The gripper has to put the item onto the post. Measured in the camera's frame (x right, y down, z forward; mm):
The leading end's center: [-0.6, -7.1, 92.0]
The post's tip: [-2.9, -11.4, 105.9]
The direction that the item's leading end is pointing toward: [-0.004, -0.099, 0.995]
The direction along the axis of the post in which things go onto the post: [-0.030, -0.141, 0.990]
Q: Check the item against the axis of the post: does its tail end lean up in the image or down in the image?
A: Up
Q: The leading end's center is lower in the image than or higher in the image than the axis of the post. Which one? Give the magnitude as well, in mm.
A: 2.4 mm lower
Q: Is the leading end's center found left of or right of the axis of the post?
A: Right
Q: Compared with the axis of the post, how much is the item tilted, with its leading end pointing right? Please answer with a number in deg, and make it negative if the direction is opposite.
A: +1
